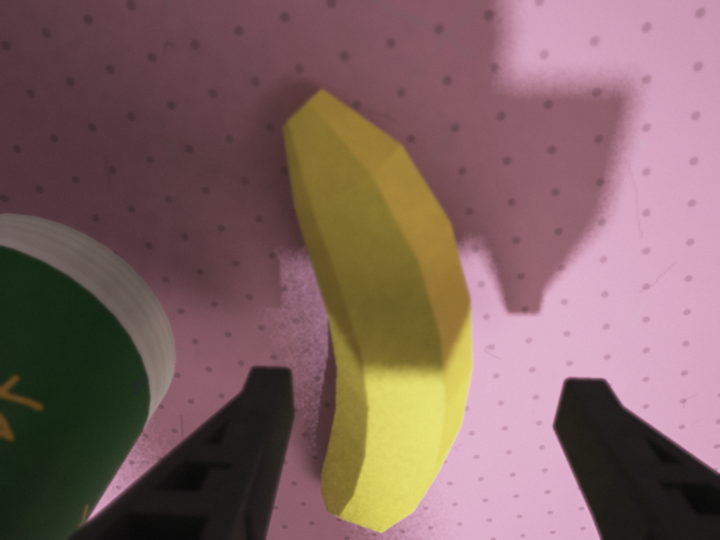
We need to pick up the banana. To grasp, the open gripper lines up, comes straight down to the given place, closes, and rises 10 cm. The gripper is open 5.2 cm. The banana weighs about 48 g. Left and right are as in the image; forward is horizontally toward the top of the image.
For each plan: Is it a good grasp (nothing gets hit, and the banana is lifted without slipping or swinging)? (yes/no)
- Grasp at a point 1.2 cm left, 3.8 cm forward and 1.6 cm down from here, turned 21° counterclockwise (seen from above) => yes
